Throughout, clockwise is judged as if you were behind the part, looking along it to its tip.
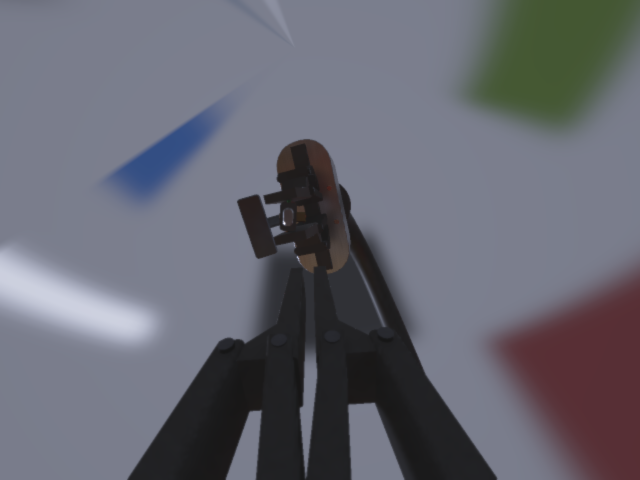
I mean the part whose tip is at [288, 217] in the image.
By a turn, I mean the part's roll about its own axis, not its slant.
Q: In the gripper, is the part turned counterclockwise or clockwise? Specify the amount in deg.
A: Counterclockwise, 15°
